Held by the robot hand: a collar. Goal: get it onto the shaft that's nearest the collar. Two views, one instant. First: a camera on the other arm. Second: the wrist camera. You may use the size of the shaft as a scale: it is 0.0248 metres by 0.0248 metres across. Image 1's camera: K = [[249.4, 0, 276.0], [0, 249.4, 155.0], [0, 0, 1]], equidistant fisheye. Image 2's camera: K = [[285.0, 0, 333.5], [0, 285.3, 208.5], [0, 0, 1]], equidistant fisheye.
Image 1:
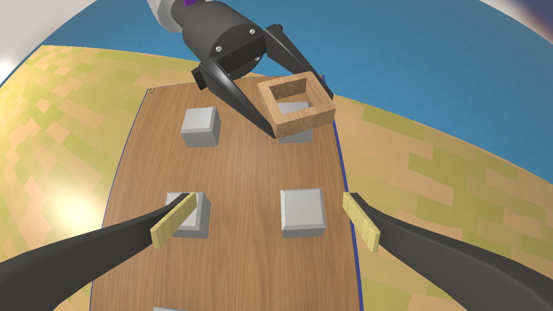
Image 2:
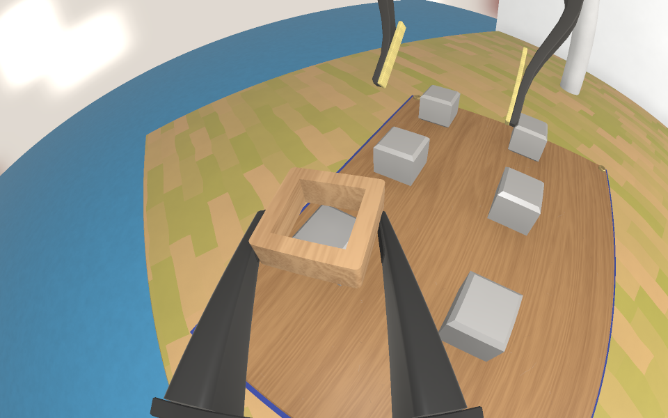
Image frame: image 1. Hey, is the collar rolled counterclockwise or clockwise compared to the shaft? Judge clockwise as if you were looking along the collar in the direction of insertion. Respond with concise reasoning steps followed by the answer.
Across its bottom, its midline runs from [267, 117] to [321, 102]
Matched to the shaft, that would run from [265, 110] to [323, 108]
So it's rolled about 17° counterclockwise
So: Counterclockwise
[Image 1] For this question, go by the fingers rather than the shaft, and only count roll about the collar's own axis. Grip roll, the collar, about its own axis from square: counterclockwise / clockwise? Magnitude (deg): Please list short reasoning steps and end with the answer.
Across its bottom, its midline runs from [267, 117] to [321, 102]
Square in the fingers, that would run from [271, 123] to [316, 97]
So it's rolled about 18° clockwise
So: Clockwise, 18 deg
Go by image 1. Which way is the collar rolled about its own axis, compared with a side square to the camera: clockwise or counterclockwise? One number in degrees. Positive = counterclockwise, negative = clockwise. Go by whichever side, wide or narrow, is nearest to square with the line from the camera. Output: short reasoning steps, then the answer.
Across its bottom, its midline runs from [267, 117] to [321, 102]
Square to the camera, that would run from [265, 108] to [324, 110]
So it's rolled about 22° counterclockwise
So: 22
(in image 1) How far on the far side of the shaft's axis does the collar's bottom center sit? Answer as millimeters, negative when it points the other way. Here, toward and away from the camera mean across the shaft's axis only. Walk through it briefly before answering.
Image 1: bottom at [295, 109], shaft at [294, 112]
Image 2: bottom at [324, 232], shaft at [328, 229]
Let g be the gap along the axis, d the offset away from image 1's camera, and s the offset to the right in image 1
s ≈ 0.0 mm
In image 1 it looks 2.0 mm out along the axis: 0.69 g + 0.73 d = 2.0
In image 2 it looks -1.2 mm out along the axis: 0.61 g - 0.51 d + 0.61 s = -1.2
Solving: g = 0.2 mm, d = 2.6 mm
So: 2.6
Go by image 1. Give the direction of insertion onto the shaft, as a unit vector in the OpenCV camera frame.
[0.04, 0.55, 0.83]
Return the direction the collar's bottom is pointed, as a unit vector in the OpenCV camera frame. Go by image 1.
[0.04, 0.55, 0.83]
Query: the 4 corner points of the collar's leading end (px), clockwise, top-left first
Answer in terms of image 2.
[297, 189], [384, 203], [361, 289], [259, 263]
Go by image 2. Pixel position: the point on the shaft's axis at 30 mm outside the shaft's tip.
[318, 177]
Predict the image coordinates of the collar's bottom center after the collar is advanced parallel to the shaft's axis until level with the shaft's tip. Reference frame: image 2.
[324, 233]
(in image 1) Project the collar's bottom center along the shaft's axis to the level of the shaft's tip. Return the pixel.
[295, 109]
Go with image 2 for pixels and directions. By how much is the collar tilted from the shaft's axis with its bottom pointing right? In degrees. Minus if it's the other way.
0
